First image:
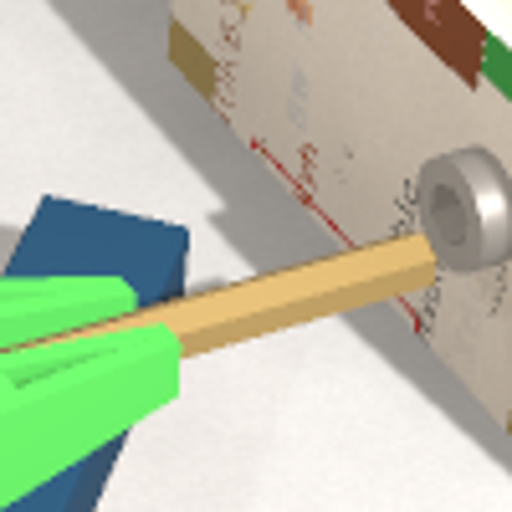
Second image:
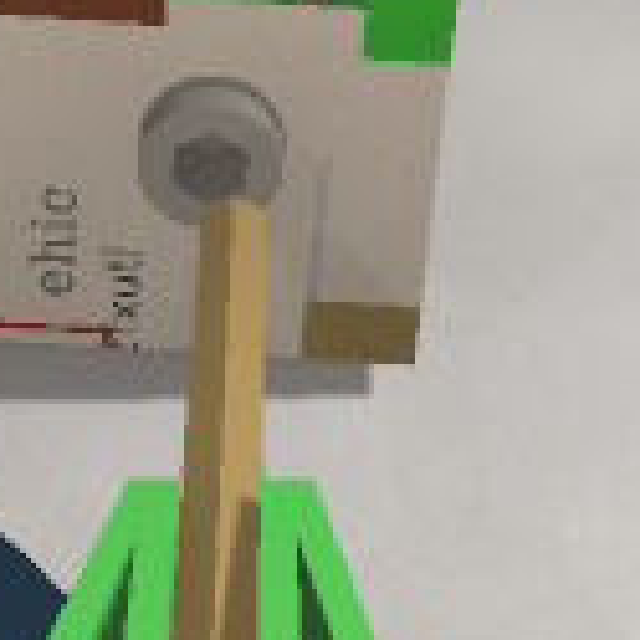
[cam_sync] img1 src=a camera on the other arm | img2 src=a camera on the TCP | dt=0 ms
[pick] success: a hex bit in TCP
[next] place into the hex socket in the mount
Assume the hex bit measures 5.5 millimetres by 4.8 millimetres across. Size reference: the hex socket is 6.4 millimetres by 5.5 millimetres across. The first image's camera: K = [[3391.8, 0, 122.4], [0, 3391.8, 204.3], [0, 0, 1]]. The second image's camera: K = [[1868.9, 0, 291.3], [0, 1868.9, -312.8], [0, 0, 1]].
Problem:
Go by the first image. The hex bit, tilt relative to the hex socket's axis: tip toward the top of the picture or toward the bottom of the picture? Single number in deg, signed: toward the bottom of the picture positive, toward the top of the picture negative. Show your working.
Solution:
Tip at [423, 257]
20 mm back along its center line: [228, 314]
If it were straight, that would be at [228, 314]
The difference has a component of 0.0 px toward the bottom of the picture
At about 11.61 px/mm, that's 0.0 / 11.61 = 0.0 mm
Its tail end leans asin(0.0 / 20) = 0° that way
=> 0
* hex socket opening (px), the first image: [449, 215]
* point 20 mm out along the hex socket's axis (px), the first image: [255, 271]
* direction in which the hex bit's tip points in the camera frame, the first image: [0.88, -0.24, 0.41]
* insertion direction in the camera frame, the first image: [0.88, -0.24, 0.41]
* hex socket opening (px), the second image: [209, 168]
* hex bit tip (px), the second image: [234, 225]
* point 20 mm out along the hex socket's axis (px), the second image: [197, 354]
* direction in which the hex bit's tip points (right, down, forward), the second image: [0.00, -0.36, 0.93]
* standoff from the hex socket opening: 3.8 mm
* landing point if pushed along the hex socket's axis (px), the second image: [236, 193]
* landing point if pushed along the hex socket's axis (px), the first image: [458, 247]
